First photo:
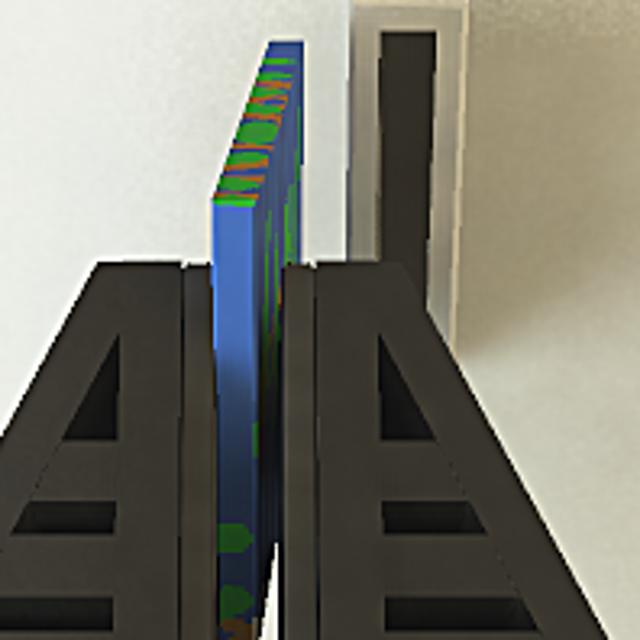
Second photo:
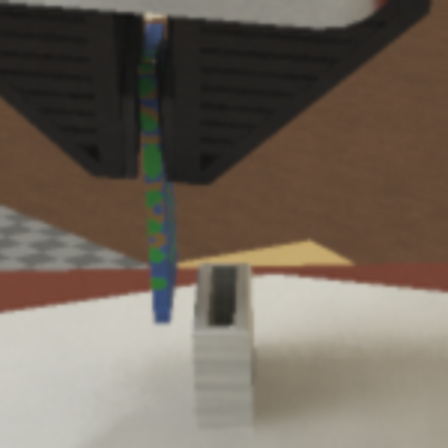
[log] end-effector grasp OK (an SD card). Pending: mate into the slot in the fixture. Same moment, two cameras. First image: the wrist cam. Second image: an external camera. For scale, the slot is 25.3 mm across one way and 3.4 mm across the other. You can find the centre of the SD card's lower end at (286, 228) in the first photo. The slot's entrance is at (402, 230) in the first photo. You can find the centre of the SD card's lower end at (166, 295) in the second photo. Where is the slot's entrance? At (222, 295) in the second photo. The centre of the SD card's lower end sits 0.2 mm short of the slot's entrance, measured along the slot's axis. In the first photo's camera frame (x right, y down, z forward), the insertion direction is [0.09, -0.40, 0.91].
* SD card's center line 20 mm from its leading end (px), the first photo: (257, 347)
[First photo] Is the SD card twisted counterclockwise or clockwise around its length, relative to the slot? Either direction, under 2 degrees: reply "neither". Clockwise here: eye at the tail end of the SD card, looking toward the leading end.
neither
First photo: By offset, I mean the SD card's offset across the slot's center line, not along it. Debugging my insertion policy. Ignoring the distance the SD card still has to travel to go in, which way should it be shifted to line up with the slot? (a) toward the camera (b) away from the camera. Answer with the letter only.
a
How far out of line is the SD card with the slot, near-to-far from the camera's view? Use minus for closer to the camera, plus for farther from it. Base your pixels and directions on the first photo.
+0.9 mm
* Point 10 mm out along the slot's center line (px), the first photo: (398, 285)
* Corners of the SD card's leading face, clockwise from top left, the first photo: (269, 39), (304, 40), (301, 402), (269, 401)
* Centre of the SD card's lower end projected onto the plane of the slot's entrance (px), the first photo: (286, 227)
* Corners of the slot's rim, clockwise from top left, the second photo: (211, 266), (237, 265), (234, 326), (207, 326)
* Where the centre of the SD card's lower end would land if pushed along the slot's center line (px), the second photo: (166, 296)
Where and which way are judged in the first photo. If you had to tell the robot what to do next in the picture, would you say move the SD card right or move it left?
I'd say move it right.
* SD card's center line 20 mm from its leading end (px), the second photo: (157, 140)
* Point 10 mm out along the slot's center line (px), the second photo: (219, 219)
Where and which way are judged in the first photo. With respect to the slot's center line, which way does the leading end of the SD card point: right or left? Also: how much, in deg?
0 degrees
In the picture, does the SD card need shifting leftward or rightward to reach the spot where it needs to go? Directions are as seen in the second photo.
It needs shifting rightward.
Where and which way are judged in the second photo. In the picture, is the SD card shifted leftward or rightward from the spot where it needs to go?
It's shifted leftward.
